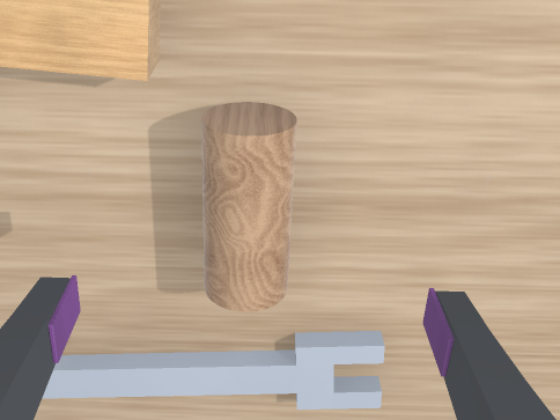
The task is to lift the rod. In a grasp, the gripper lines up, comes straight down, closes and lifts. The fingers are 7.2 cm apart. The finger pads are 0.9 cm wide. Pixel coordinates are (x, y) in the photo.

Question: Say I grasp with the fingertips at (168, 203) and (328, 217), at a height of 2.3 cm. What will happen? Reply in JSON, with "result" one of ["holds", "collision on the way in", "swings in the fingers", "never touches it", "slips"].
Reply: {"result": "holds"}
